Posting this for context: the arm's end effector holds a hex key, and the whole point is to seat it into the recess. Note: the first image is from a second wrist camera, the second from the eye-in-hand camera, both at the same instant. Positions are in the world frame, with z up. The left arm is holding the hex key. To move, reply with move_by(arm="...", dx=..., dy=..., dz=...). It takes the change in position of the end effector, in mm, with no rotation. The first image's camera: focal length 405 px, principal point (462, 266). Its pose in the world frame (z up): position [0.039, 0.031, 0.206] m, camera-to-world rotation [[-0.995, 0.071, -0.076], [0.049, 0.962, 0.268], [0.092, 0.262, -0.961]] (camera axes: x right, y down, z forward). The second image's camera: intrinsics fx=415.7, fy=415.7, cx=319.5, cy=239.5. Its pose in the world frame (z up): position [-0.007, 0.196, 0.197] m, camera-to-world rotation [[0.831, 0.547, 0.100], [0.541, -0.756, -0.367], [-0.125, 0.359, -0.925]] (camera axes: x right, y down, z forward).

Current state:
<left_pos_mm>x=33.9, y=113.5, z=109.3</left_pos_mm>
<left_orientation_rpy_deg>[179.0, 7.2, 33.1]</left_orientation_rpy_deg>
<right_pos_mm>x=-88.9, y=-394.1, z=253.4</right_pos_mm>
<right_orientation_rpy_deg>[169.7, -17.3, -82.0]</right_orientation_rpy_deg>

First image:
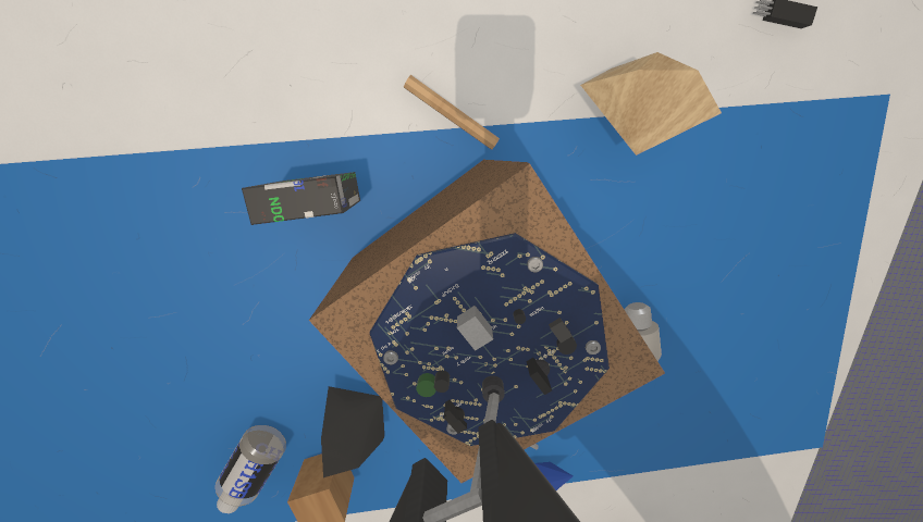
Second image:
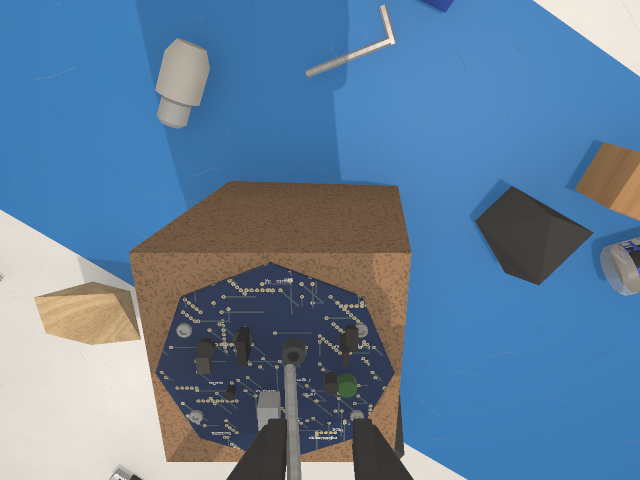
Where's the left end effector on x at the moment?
33.9
